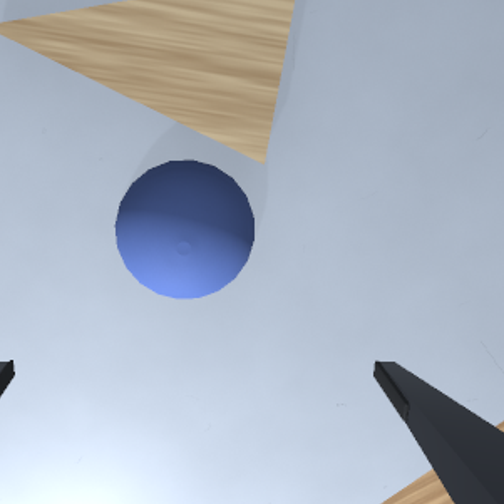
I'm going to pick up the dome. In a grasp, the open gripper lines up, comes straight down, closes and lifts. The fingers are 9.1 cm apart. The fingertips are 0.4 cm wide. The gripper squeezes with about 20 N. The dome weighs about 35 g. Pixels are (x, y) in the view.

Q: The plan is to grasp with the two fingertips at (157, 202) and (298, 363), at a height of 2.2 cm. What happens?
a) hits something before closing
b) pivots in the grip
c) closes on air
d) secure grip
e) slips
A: a
